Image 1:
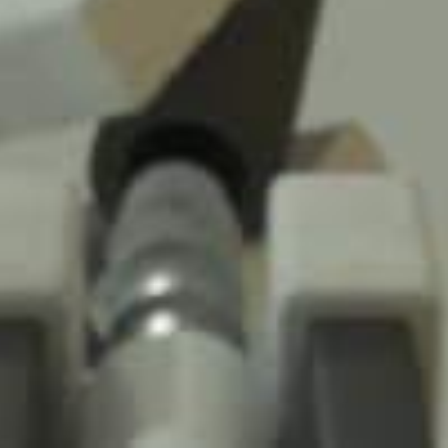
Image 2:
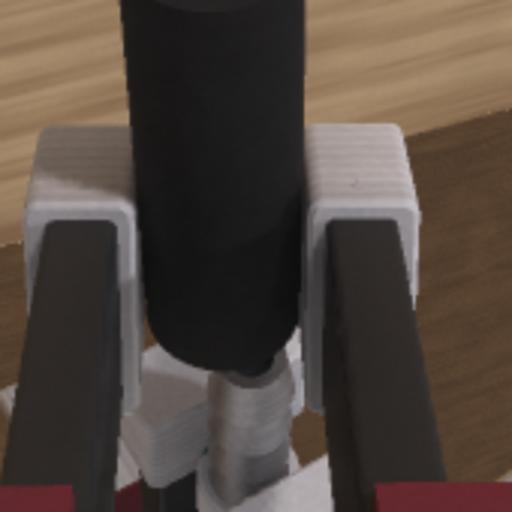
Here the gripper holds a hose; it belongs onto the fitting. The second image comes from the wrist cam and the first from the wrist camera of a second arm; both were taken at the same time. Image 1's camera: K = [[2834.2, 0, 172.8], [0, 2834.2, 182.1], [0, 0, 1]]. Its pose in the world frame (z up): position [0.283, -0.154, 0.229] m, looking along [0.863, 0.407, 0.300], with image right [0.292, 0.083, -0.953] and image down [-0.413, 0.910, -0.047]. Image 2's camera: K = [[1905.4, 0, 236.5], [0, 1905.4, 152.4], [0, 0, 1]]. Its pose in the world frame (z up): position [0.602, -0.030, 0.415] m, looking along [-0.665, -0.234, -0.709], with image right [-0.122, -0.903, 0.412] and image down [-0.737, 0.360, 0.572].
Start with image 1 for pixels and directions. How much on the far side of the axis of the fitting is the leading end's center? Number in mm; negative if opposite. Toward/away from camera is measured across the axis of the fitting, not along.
3
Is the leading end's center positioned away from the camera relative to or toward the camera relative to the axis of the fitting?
away
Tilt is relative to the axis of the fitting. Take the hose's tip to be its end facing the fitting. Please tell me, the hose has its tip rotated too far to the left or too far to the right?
Too far to the left.
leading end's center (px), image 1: [183, 178]
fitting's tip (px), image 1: [176, 210]
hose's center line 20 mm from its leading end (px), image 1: [215, 67]
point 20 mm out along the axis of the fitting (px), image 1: [175, 103]
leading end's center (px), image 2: [223, 309]
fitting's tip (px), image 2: [251, 356]
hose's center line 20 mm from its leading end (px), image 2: [218, 176]
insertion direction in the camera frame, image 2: [0.00, 0.54, 0.84]
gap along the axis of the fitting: 12 mm
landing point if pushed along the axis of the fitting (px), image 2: [223, 365]
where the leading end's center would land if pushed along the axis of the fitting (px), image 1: [184, 247]
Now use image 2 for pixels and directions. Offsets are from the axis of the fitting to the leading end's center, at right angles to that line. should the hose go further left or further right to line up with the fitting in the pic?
further right
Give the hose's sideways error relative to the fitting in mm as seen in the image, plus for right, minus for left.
-3 mm
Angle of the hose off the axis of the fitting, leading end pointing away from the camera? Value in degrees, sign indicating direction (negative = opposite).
-8
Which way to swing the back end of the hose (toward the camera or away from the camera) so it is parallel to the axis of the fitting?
toward
